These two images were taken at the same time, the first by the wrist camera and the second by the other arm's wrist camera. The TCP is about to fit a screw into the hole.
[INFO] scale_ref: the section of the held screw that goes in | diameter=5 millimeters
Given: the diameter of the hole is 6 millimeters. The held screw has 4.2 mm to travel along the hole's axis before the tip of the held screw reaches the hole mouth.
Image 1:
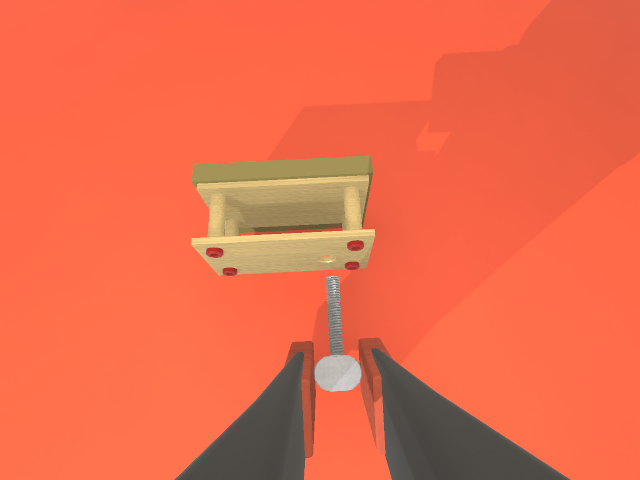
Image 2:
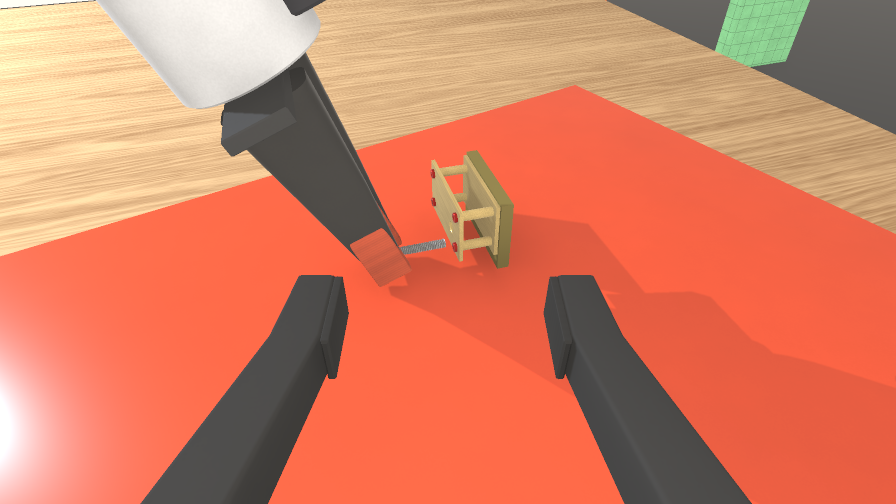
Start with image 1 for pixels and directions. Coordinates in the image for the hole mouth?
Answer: x=326, y=259

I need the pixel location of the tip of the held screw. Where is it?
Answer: x=332, y=277

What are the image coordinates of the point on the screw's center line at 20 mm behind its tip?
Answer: x=335, y=335

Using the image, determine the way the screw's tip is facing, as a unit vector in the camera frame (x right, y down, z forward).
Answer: [-0.04, -0.92, 0.39]

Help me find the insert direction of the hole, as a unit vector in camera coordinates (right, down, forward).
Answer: [-0.04, -0.92, 0.39]

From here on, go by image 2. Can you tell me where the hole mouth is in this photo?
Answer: x=451, y=227

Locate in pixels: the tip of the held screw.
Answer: x=444, y=243

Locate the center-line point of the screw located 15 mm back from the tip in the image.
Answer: x=417, y=248

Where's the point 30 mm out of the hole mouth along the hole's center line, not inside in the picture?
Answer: x=395, y=237

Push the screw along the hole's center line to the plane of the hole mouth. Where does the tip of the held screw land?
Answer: x=452, y=241

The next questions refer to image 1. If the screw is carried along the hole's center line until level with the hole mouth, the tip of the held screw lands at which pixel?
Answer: x=331, y=266

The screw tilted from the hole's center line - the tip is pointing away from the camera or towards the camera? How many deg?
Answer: 0°

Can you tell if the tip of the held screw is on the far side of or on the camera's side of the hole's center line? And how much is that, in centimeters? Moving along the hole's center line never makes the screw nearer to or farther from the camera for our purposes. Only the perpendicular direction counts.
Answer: 0.81 cm to the far side

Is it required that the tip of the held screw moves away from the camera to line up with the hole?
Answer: no

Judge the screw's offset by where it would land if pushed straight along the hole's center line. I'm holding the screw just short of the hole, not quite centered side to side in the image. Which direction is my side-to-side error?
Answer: Rightward.

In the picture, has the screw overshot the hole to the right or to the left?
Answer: It has overshot to the right.

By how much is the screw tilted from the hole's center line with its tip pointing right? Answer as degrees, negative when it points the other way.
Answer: 0
